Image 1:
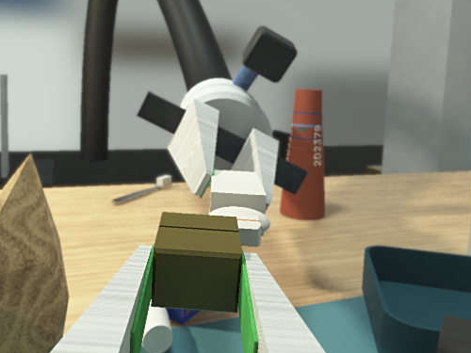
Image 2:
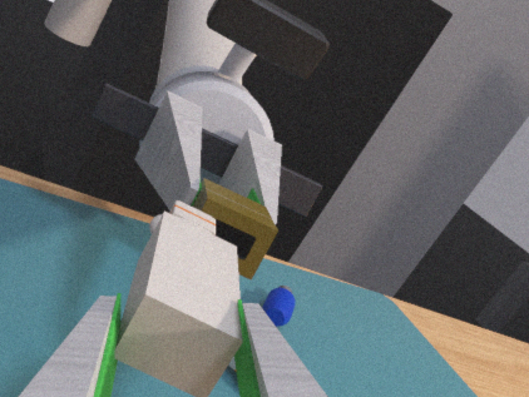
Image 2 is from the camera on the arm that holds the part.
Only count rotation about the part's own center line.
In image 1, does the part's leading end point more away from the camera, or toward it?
Toward
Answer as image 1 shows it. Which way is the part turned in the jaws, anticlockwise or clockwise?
Anticlockwise
